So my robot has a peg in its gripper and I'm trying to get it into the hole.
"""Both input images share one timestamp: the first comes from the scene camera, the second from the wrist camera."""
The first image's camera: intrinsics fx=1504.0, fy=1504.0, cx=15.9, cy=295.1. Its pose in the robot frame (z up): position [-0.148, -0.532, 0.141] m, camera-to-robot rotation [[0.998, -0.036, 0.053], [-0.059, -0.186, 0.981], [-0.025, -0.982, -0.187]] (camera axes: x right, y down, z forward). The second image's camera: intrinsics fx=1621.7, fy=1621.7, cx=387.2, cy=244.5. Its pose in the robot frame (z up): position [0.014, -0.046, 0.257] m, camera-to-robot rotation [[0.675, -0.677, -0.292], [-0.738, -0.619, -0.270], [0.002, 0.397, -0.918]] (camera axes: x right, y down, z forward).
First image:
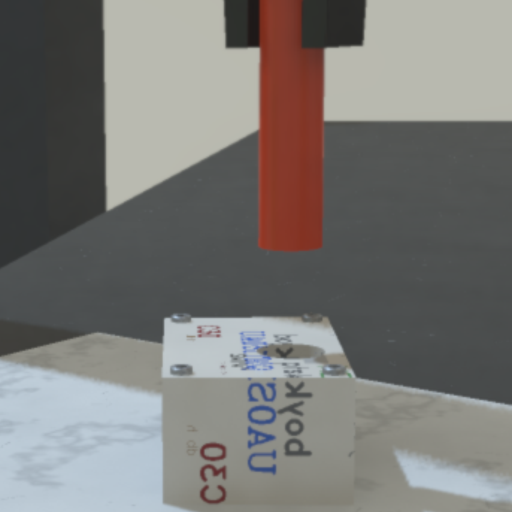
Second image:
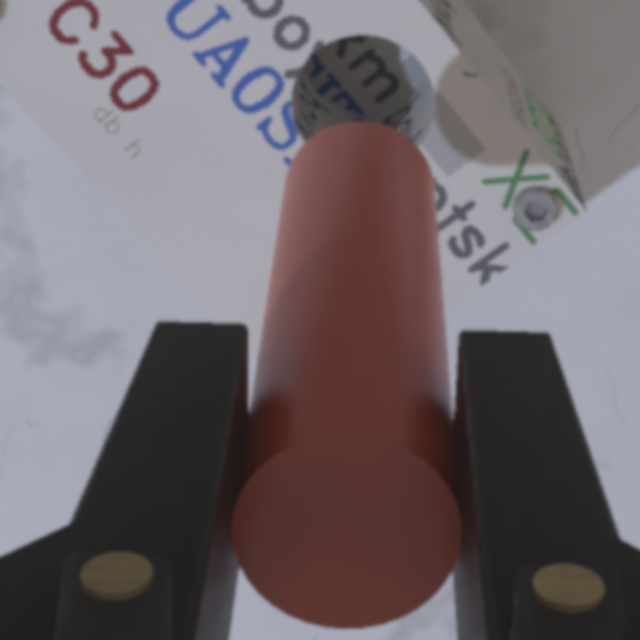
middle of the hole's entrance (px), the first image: (290, 351)
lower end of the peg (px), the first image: (290, 246)
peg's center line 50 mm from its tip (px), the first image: (291, 76)
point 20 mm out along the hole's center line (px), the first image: (291, 286)
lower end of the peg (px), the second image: (359, 192)
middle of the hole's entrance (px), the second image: (362, 104)
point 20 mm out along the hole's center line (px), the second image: (361, 153)
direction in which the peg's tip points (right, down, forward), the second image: [0.00, -0.40, 0.92]
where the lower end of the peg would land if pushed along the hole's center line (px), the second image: (362, 109)
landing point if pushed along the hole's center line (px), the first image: (289, 351)

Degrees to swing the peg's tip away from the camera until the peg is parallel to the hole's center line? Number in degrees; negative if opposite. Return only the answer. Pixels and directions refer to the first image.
0

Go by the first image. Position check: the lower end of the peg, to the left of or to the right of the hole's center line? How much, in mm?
left, 0.4 mm
